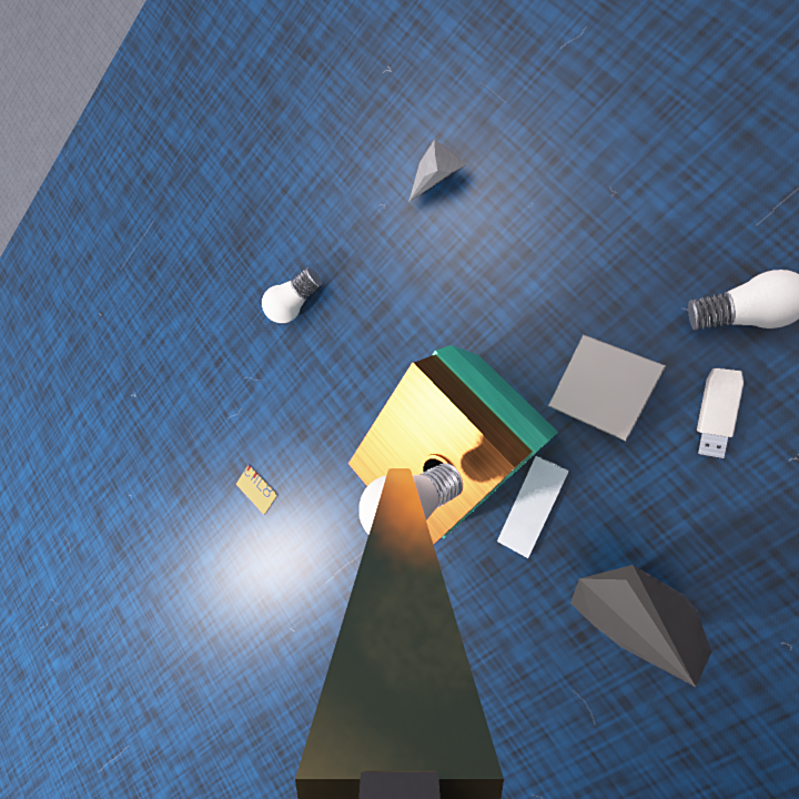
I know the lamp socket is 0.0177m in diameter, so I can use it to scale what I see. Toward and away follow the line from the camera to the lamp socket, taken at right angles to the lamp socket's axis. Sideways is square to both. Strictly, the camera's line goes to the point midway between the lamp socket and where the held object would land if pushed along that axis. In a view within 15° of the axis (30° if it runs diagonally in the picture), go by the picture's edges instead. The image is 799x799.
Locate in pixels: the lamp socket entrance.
(436, 474)
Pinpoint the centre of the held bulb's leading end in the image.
(450, 479)
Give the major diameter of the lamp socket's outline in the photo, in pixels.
36
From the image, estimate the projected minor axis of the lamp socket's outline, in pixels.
25
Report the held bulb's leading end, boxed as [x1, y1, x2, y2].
[438, 463, 463, 495]
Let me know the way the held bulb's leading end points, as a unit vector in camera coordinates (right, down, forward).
[0.74, -0.24, 0.63]
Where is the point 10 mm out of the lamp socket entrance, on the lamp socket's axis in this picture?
(425, 482)
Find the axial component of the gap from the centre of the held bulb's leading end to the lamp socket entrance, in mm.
9.3
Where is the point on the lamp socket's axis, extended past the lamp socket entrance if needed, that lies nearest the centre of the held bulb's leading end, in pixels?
(426, 482)
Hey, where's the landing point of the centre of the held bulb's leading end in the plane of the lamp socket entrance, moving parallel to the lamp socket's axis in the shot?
(460, 471)
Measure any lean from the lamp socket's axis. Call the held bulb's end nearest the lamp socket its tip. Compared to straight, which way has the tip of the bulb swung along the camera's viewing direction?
Toward the camera
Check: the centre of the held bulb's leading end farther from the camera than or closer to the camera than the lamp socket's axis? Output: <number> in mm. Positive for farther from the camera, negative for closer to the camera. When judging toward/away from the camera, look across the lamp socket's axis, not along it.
-14.2
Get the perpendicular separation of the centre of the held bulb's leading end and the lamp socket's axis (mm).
15.3
